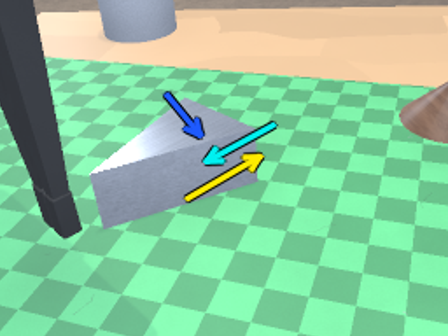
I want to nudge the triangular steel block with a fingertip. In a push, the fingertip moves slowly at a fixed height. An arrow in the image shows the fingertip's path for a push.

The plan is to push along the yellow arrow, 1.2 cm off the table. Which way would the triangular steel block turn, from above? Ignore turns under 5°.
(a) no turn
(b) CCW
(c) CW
b
